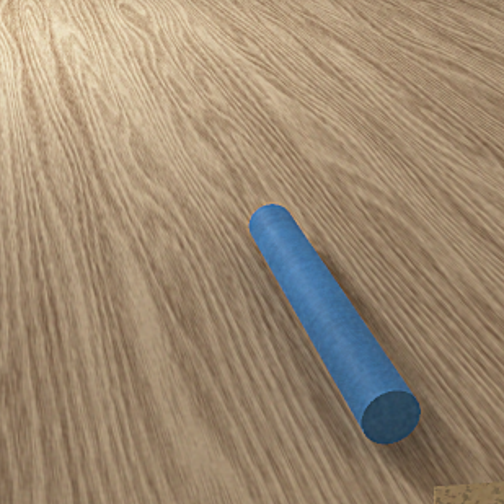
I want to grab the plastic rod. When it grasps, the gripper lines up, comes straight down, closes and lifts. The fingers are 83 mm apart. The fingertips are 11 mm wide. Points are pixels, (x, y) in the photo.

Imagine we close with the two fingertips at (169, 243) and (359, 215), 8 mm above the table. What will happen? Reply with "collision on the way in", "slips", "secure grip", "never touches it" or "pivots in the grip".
secure grip
